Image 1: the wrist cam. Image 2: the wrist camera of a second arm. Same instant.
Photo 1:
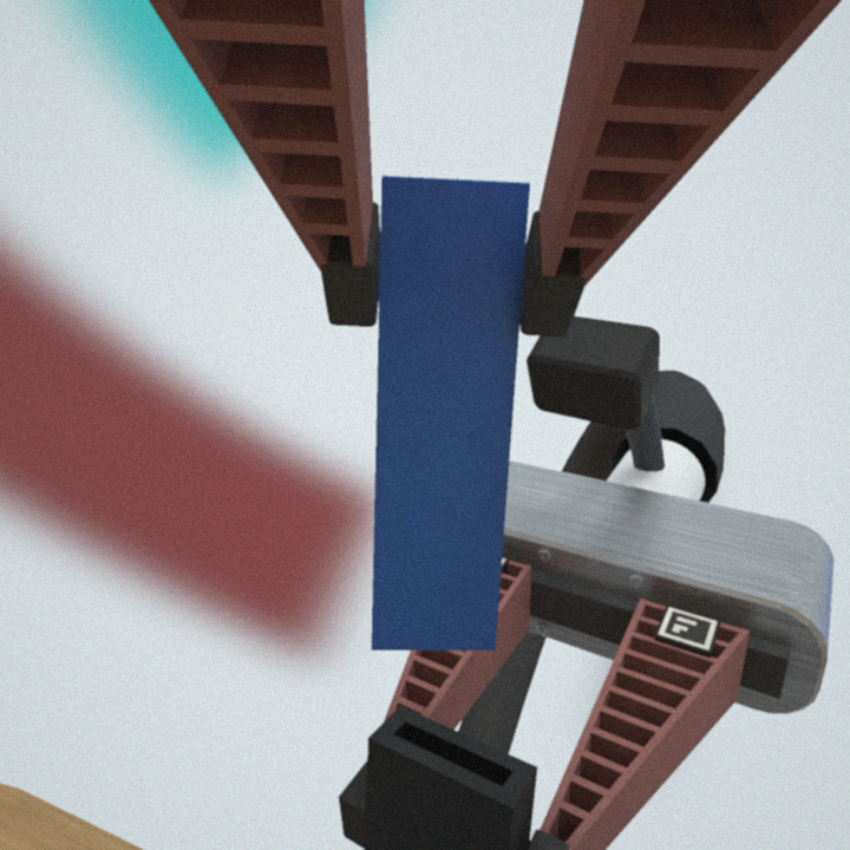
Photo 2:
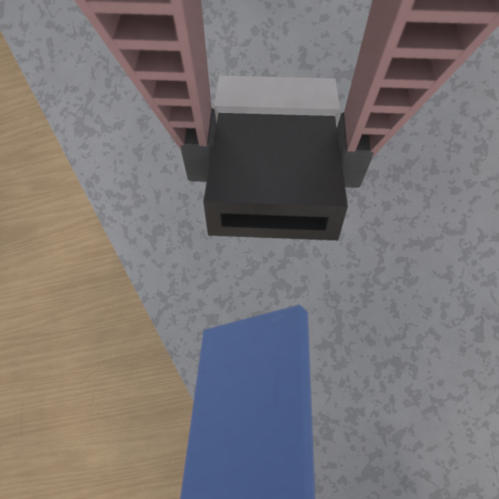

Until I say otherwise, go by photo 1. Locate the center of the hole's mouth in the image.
(451, 752)
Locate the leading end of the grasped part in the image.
(432, 646)
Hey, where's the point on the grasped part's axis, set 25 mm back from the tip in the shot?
(437, 543)
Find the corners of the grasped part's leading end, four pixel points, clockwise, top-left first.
(371, 641), (492, 641), (495, 651), (371, 651)
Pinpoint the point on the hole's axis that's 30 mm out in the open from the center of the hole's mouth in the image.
(458, 639)
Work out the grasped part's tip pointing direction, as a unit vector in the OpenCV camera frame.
[-0.04, 0.97, 0.25]
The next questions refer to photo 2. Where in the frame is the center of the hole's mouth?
(273, 222)
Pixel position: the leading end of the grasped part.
(252, 320)
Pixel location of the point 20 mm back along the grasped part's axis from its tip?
(247, 407)
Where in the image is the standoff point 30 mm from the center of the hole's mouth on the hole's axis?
(272, 320)
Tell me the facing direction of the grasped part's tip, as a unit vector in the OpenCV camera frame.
[0.06, -0.80, 0.60]
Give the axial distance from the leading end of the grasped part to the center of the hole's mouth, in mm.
29
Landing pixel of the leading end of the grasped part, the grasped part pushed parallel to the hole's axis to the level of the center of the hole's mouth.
(257, 229)
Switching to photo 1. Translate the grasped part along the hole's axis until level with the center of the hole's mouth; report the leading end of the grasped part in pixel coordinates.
(426, 753)
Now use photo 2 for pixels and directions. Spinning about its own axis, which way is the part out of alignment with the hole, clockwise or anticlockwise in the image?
It's out anticlockwise.
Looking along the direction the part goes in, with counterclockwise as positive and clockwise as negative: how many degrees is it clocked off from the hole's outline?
34.3°
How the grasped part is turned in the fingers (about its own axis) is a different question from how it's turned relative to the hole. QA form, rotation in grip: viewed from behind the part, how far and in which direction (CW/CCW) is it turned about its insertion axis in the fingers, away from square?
4.0° CCW
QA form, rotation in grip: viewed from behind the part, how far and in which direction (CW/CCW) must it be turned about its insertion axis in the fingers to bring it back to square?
4.0° CW
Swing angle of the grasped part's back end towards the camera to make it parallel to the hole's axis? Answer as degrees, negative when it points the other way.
+0.3
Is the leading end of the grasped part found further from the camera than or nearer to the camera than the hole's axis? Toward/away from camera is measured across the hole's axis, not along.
further
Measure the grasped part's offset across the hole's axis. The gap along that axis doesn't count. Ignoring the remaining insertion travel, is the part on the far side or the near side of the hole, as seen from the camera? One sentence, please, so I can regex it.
It is on the far side.
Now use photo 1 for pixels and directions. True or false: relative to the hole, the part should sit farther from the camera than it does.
True
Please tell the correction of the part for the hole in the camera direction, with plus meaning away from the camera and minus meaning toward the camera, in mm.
+1 mm
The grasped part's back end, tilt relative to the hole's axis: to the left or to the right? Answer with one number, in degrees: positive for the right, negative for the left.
-0.4
